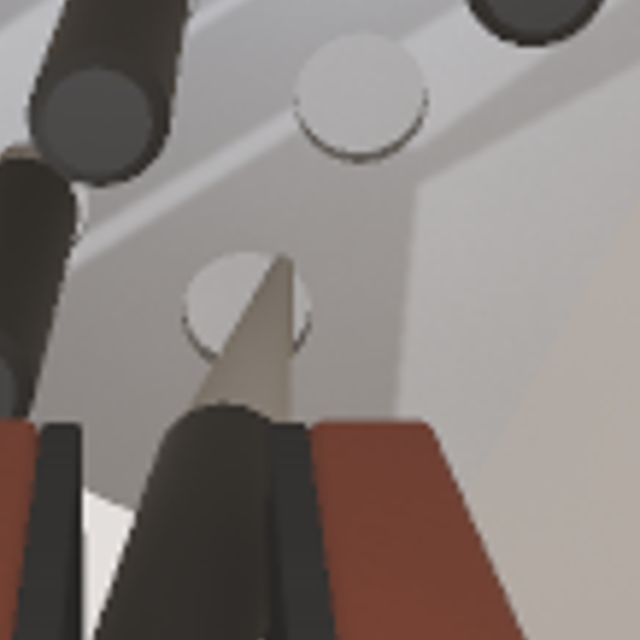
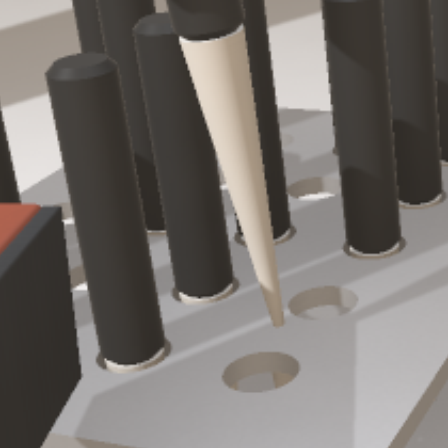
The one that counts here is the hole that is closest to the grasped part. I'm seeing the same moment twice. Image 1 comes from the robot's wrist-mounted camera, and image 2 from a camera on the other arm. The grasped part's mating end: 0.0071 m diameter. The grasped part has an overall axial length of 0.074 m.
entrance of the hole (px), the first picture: [246, 314]
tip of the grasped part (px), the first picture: [282, 265]
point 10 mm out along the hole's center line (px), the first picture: [245, 361]
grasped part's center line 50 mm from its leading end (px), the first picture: [201, 558]
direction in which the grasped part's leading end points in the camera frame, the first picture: [0.12, -0.35, 0.93]
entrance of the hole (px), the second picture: [261, 371]
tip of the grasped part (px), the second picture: [279, 324]
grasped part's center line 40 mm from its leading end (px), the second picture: [205, 4]
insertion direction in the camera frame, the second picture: [0.06, 0.91, 0.40]
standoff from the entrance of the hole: 3 mm
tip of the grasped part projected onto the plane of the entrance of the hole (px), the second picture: [282, 349]
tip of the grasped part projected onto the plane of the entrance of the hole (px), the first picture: [282, 250]
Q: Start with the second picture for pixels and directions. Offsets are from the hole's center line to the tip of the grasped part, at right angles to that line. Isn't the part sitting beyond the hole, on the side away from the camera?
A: Yes
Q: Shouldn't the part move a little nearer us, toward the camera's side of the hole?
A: Yes
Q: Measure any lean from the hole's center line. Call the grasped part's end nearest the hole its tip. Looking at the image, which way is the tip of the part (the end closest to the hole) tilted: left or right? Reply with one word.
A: right
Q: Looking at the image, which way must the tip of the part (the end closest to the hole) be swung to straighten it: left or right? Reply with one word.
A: left
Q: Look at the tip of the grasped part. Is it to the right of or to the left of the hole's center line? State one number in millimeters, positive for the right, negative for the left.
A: +3
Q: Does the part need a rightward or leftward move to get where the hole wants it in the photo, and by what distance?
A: Leftward, 3 mm
